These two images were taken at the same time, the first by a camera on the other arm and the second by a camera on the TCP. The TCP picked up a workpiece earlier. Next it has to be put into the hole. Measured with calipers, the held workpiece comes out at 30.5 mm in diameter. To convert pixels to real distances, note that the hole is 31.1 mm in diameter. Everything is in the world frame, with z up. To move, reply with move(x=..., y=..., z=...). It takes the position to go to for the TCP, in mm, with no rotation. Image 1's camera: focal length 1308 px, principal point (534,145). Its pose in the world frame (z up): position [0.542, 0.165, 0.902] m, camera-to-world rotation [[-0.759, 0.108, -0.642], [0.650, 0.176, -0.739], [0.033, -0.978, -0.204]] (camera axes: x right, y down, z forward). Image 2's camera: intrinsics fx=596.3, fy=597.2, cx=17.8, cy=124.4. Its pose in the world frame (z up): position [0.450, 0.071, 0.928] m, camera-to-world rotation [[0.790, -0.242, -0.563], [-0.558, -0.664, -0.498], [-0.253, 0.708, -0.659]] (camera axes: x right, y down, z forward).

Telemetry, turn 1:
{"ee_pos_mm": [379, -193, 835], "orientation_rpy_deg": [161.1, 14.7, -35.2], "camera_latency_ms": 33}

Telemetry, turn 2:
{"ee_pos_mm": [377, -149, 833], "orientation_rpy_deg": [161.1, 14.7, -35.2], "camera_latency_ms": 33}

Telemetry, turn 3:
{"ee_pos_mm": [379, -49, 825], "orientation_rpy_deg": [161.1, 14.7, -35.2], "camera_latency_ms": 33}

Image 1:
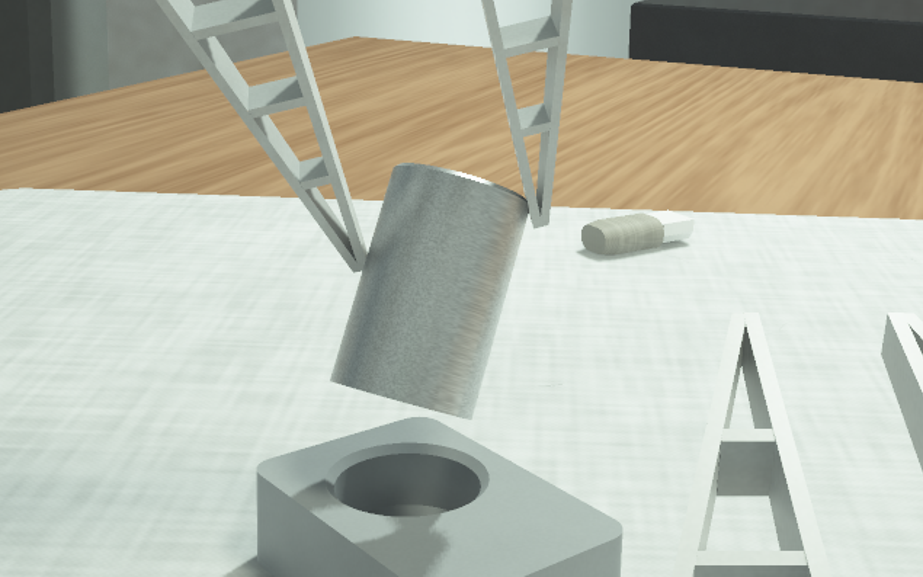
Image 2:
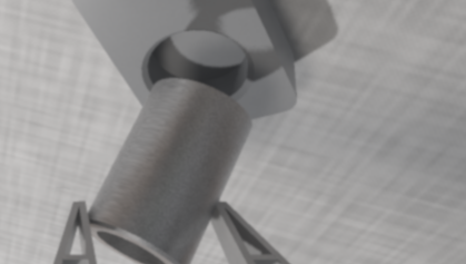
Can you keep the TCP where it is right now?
move(x=379, y=-49, z=825)
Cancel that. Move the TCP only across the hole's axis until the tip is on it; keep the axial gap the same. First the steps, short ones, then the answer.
Now at [379, -49, 825]
Move by [-3, -1, 0]
x: 379 - 3 = 376
y: -49 - 1 = -50
z: 825 + 0 = 825
Answer: move(x=376, y=-50, z=825)
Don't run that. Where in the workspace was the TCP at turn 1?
[379, -193, 835]
